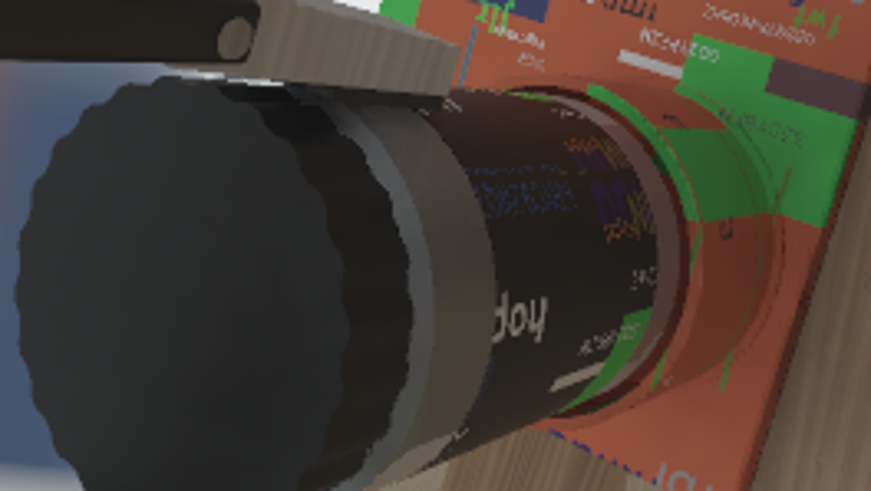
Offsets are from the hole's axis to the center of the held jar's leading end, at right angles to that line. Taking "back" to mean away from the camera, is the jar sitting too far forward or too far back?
too far forward

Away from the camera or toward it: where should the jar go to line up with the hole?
Away from it

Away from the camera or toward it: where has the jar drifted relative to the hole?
Toward it
